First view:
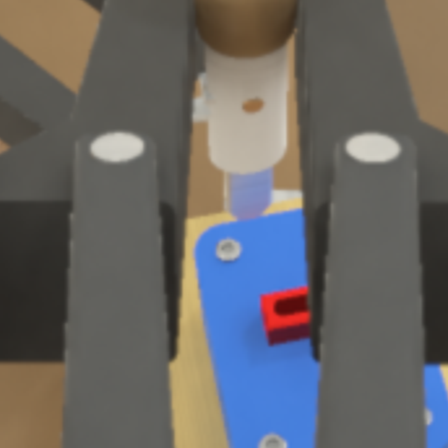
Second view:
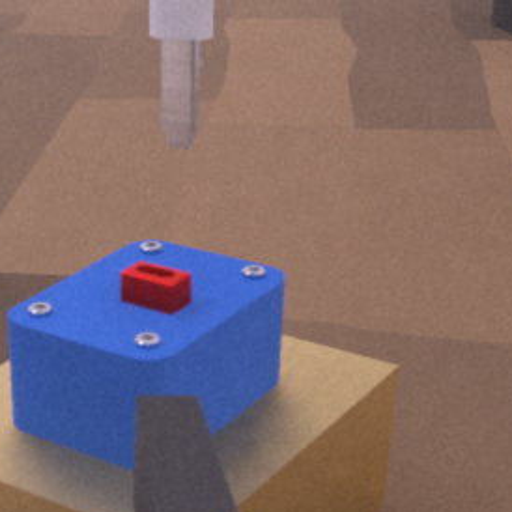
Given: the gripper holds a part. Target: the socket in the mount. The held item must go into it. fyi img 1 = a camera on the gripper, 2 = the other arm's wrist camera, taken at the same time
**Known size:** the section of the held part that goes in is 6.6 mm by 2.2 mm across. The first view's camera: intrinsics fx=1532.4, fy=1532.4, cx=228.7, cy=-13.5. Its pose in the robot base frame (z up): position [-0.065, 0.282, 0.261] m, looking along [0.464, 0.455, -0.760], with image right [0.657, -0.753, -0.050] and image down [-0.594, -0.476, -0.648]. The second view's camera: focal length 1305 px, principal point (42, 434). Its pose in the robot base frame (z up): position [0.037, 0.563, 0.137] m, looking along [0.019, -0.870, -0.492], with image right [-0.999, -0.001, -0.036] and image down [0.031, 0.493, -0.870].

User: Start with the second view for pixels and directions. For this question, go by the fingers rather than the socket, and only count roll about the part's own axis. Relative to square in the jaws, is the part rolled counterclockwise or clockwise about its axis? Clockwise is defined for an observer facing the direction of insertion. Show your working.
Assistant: Across its leading end, its midline runs from (170, 146) to (189, 149)
Square in the fingers, that would run from (171, 145) to (187, 149)
So it's rolled about 12° counterclockwise
So: counterclockwise

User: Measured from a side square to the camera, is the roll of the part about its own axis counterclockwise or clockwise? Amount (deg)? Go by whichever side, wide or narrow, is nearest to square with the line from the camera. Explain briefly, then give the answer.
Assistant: Across its leading end, its midline runs from (170, 146) to (189, 149)
Square to the camera, that would run from (168, 147) to (191, 147)
So it's rolled about 32° clockwise
So: 32° clockwise

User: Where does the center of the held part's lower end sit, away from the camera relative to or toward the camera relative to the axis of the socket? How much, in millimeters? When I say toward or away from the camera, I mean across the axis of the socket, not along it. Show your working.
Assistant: The second view: leading end at (179, 147), socket at (155, 271)
The first view: leading end at (248, 215), socket at (297, 304)
Let g be the gap along the axis, d the offset away from the second view's camera, and s the offset to the right in the second view
s ≈ 3.6 mm
In the second view it looks 19.2 mm out along the axis: 0.92 g + 0.38 d = 19.2
In the first view it looks 12.4 mm out along the axis: 0.48 g - 0.63 d - 0.61 s = 12.4
Solving: g = 23.2 mm, d = -5.5 mm
So: 5.5 mm toward
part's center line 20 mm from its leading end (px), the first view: (247, 137)
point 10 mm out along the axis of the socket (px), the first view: (296, 270)
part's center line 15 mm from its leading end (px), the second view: (180, 49)
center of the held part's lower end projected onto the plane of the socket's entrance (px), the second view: (177, 284)
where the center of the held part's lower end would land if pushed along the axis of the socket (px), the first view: (254, 296)
